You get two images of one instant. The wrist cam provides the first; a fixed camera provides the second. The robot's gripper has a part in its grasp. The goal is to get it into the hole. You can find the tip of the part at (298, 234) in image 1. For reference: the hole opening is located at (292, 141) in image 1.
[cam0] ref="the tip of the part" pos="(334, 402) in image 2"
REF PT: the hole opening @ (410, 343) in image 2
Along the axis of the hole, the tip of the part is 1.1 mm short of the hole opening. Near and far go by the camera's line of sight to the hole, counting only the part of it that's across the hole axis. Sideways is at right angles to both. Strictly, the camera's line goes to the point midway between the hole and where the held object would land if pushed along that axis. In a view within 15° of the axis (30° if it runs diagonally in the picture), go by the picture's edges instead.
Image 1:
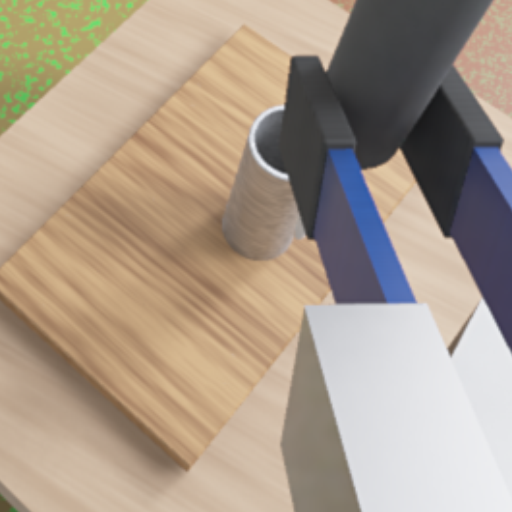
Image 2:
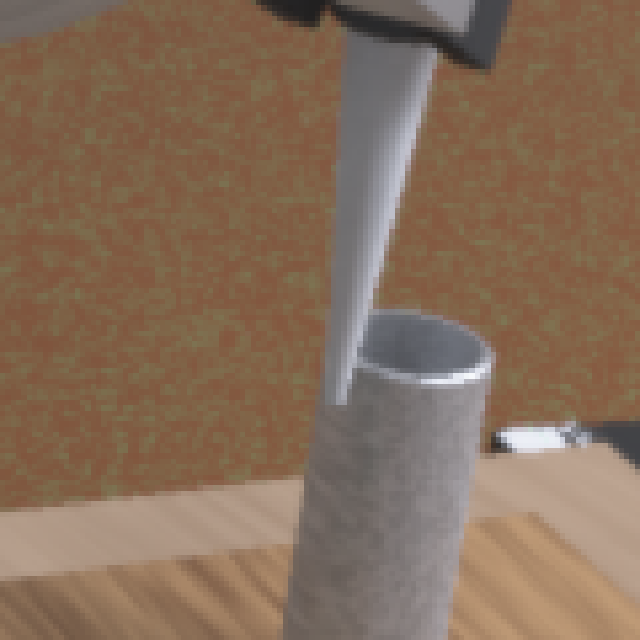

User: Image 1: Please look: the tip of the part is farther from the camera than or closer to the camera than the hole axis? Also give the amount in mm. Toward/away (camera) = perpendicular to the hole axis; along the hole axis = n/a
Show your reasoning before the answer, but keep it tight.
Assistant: Image 1: tip at (298, 234), hole at (292, 141)
Image 2: tip at (334, 402), hole at (410, 343)
Let g be the gap along the axis, d the offset away from image 1's camera, and s the offset to the right in image 1
s ≈ 10.1 mm
In image 1 it looks -19.0 mm out along the axis: 0.51 g + 0.86 d - 0.04 s = -19.0
In image 2 it looks -8.3 mm out along the axis: 0.92 g + 0.29 d - 0.28 s = -8.3
Solving: g = 1.1 mm, d = -22.3 mm
=> 22.3 mm closer

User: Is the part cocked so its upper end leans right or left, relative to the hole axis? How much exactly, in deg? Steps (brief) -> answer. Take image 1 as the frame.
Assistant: Tip at (298, 234)
50 mm back along its center line: (354, 127)
If it were straight, that would be at (354, 127)
The difference has a component of 0.0 px left
At about 5.86 px/mm, that's 0.0 / 5.86 = 0.0 mm
Its upper end leans asin(0.0 / 50) = 0° that way
=> 0°

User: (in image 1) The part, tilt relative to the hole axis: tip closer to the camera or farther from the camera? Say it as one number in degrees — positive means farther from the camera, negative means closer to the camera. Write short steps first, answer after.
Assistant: Tip at (298, 234)
50 mm back along its center line: (354, 127)
If it were straight, that would be at (354, 127)
The difference has a component of 0.0 px farther from the camera
At about 4.78 px/mm, that's 0.0 / 4.78 = 0.0 mm
Its upper end leans asin(0.0 / 50) = 0° that way
=> 0
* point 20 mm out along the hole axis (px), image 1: (309, 99)
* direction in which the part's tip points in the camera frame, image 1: [-0.01, 0.51, 0.86]
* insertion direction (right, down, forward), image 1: [-0.01, 0.51, 0.86]
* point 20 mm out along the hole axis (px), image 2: (434, 196)
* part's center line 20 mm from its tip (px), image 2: (358, 249)
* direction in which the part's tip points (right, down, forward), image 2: [-0.17, 0.95, 0.25]
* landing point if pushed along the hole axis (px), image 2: (332, 410)
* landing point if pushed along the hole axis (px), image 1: (297, 236)

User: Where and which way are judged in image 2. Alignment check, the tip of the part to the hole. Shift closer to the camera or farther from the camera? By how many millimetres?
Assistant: 23.0 mm farther
